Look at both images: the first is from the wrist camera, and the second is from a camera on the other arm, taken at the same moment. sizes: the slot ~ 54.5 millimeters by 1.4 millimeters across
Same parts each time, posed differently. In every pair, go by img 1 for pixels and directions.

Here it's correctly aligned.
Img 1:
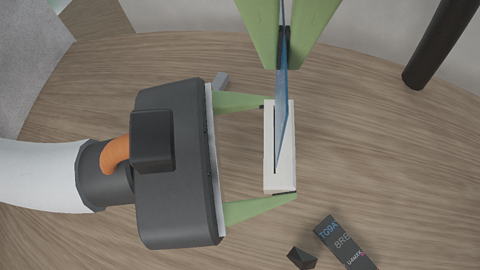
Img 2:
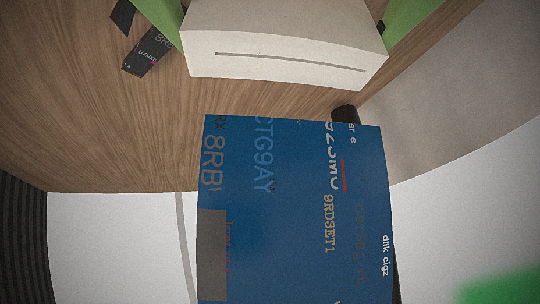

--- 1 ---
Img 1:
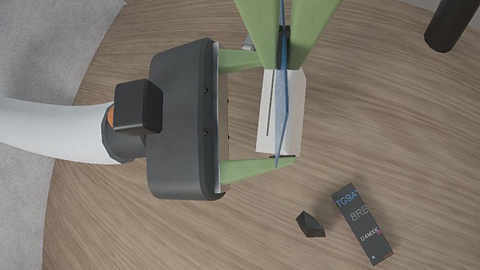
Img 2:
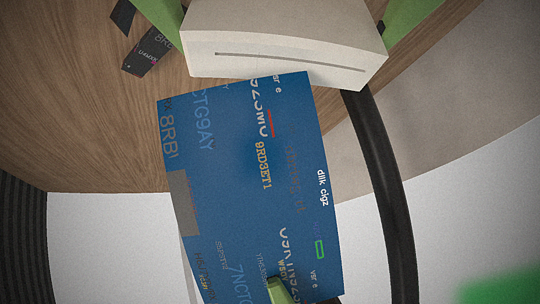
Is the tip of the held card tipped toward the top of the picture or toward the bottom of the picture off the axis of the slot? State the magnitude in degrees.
down, 11°
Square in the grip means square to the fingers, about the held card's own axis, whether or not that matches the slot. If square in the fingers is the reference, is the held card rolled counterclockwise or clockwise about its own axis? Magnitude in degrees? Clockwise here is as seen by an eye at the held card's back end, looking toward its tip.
0°
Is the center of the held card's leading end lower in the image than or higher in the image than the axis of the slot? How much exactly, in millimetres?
lower, 22.5 mm
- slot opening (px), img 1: (271, 98)
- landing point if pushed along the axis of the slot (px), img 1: (278, 129)

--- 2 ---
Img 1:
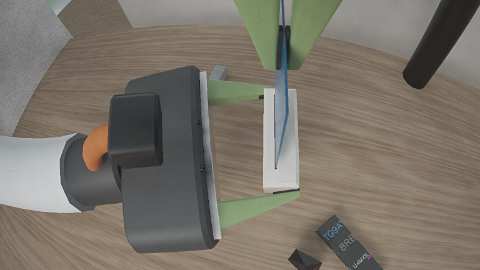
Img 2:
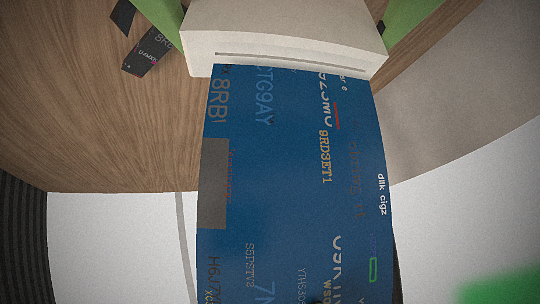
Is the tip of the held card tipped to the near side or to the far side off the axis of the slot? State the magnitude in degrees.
0°
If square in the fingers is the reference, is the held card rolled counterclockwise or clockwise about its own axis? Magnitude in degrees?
0°
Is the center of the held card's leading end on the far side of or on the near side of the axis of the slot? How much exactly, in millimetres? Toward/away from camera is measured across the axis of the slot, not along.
0.0 mm
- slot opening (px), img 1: (275, 129)
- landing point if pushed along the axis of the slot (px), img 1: (275, 129)

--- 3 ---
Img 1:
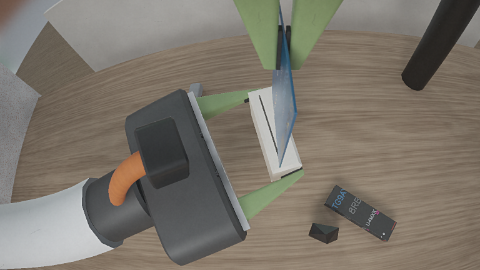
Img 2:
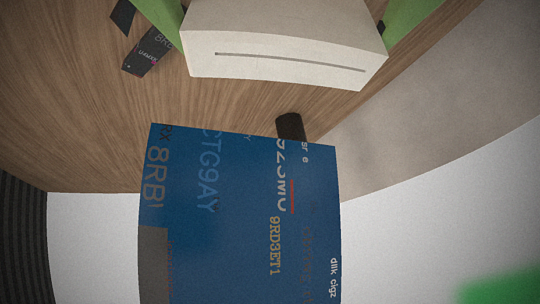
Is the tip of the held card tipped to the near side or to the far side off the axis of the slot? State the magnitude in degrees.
0°
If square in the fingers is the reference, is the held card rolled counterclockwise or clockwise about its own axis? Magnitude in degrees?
counterclockwise, 5°
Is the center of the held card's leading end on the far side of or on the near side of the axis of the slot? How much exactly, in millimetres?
near side, 12.8 mm
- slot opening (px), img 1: (268, 124)
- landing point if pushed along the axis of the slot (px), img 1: (274, 140)
